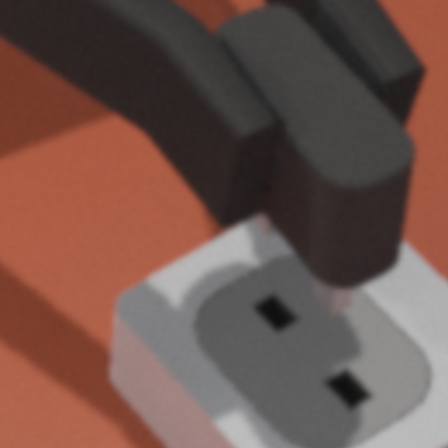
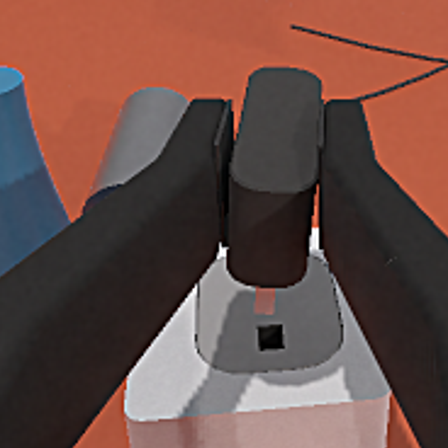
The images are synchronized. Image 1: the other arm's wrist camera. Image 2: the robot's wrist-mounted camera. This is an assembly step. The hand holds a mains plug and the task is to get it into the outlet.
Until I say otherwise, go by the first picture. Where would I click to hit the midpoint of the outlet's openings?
(311, 350)
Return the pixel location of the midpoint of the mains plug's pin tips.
(299, 261)
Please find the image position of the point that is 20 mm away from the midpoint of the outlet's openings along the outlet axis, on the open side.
(329, 284)
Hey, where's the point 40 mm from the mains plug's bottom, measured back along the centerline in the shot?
(309, 93)
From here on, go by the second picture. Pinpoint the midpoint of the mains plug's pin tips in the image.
(268, 269)
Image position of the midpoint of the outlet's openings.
(267, 305)
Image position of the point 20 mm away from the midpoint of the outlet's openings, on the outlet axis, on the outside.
(266, 241)
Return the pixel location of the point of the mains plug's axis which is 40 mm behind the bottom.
(280, 123)
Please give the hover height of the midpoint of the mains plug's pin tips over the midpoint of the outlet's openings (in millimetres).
18 mm
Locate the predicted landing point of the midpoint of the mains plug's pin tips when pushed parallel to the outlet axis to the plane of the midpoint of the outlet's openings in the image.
(270, 328)
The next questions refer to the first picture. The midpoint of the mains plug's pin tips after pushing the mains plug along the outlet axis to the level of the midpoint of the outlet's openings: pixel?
(285, 322)
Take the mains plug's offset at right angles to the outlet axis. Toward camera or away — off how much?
5 mm away from the camera.
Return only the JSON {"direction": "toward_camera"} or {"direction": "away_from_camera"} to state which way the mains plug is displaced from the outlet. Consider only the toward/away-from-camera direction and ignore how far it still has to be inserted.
{"direction": "away_from_camera"}
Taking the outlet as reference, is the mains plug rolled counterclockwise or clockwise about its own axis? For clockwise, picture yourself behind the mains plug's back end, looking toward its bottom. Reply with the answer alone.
Clockwise
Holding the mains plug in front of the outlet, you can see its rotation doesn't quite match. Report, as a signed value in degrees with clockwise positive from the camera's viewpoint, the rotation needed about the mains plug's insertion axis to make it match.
-8.0 degrees
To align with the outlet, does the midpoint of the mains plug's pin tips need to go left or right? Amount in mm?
Right, 6 mm
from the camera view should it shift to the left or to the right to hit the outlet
to the right
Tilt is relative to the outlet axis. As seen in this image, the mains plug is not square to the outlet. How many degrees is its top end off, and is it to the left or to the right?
6.4 degrees, to the left
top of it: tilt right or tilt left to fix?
right
